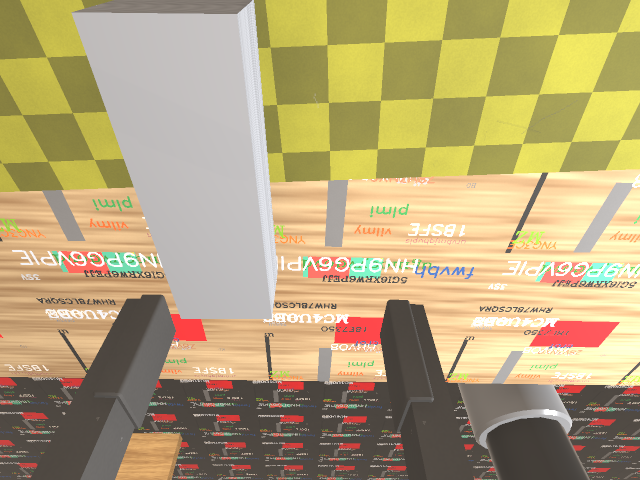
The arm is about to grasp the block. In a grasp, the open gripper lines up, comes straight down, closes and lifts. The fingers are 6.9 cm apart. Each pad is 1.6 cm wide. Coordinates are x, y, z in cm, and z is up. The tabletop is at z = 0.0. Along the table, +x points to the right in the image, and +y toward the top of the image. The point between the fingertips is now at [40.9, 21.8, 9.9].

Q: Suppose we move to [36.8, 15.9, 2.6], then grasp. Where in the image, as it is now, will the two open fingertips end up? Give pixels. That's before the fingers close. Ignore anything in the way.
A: [165, 281] and [284, 283]

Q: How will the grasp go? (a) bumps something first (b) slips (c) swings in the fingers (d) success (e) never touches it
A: d

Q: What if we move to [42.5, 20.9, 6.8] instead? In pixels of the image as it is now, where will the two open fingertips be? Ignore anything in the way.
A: [240, 267] and [409, 271]

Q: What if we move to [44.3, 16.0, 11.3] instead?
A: [282, 436] and [454, 438]

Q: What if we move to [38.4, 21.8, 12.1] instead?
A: [52, 377] and [302, 381]

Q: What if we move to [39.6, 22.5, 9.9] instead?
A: [121, 300] and [342, 304]

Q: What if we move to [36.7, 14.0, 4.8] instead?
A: [158, 333] and [281, 335]

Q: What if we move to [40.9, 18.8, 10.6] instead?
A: [186, 385] and [376, 388]

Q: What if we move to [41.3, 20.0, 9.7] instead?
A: [197, 343] and [388, 347]

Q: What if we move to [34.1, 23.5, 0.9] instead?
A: [78, 145] and [222, 150]
